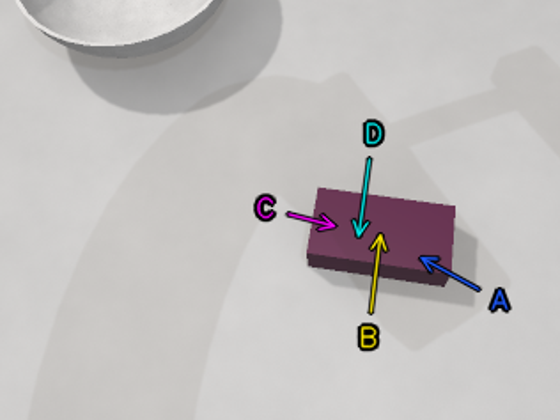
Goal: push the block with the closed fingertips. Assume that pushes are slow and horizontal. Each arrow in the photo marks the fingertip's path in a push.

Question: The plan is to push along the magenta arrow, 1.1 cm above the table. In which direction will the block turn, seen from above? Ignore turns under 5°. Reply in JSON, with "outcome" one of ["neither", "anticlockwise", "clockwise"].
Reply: {"outcome": "neither"}
